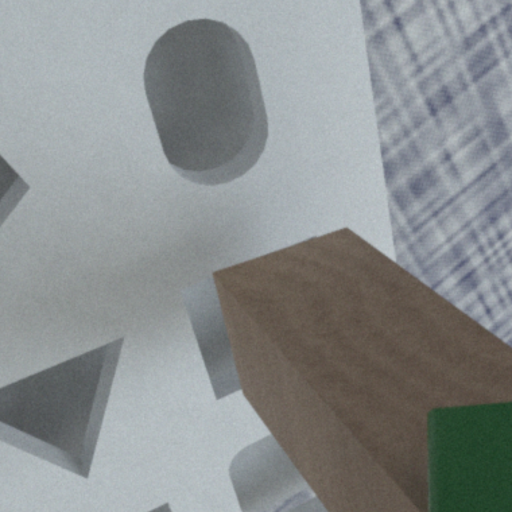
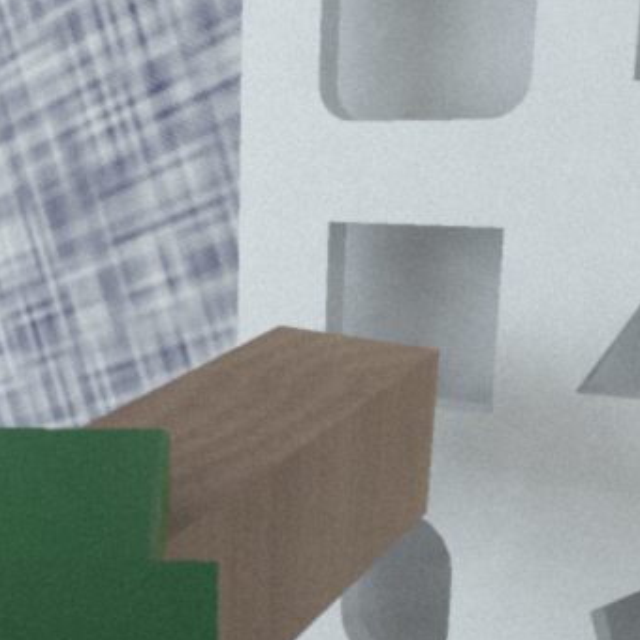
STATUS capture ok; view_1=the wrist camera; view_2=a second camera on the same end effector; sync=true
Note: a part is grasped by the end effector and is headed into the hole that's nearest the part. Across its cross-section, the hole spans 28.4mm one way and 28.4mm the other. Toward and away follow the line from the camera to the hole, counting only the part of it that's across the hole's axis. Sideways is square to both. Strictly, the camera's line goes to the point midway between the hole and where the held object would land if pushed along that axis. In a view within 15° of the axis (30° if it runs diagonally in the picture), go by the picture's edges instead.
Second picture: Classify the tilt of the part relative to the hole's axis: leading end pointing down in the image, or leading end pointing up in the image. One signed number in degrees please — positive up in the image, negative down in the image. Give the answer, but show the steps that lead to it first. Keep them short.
Leading end at [355, 415]
50 mm back along its center line: [177, 542]
If it were straight, that would be at [174, 497]
The difference has a component of 43.6 px down in the image
At about 8.61 px/mm, that's 43.6 / 8.61 = 5.1 mm
Its rear end leans asin(5.1 / 50) = 6° that way, so its leading end points up in the image
Final answer: +6
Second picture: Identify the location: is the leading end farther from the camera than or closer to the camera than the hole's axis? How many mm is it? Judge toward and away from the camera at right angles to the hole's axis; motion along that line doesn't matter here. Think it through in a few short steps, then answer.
The second picture: leading end at [355, 415], hole at [408, 315]
The first picture: leading end at [291, 308], hole at [265, 319]
Let g be the gap along the axis, d the offset away from the second picture's camera, and s the offset downward in the second picture
s ≈ 11.3 mm
In the second picture it looks 11.6 mm out along the axis: 0.39 g + 0.92 d - 0.07 s = 11.6
In the first picture it looks 1.4 mm out along the axis: 0.63 g - 0.1 d - 0.77 s = 1.4
Solving: g = 17.0 mm, d = 6.3 mm
Final answer: 6.3 mm farther
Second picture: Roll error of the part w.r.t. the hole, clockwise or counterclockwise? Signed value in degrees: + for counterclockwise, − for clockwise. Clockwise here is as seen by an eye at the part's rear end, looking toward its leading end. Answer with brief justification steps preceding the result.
Across its leading end, its midline runs from [352, 484] to [359, 342]
Matched to the hole, that would run from [356, 485] to [355, 342]
So it's rolled about 3° clockwise
Final answer: -3
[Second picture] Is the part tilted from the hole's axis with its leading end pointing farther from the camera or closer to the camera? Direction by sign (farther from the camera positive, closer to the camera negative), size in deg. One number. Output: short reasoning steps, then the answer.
If it were straight, the part would be seen about 27° from end-on
It's seen about 30° from end-on
Its rear end leans 30 - 27 = 3° farther from the camera, so its leading end points closer to the camera
Final answer: -3
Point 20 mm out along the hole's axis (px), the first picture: [308, 373]
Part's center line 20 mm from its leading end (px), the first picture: [340, 358]
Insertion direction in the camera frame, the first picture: [-0.52, -0.46, 0.72]
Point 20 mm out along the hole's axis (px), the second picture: [354, 333]
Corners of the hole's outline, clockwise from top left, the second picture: [328, 221], [504, 227], [491, 414], [323, 393]
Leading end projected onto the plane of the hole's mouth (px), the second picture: [399, 395]
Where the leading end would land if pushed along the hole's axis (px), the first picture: [255, 266]
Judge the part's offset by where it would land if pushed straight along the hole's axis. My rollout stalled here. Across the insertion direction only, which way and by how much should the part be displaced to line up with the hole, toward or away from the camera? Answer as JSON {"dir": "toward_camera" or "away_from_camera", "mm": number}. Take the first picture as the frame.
{"dir": "away_from_camera", "mm": 11.8}
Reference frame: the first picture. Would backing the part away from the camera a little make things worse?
No
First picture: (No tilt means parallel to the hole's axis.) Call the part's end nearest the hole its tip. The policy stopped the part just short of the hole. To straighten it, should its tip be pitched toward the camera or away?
Its tip should be pitched toward the camera.
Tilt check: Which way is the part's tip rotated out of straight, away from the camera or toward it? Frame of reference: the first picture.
The tip is rotated 6° away from the camera.
